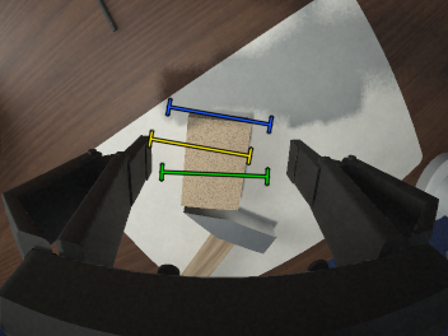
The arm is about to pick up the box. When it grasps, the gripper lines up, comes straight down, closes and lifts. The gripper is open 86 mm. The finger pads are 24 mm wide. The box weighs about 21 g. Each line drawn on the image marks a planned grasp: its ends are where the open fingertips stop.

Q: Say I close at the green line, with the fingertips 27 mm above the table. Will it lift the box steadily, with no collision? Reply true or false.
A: false
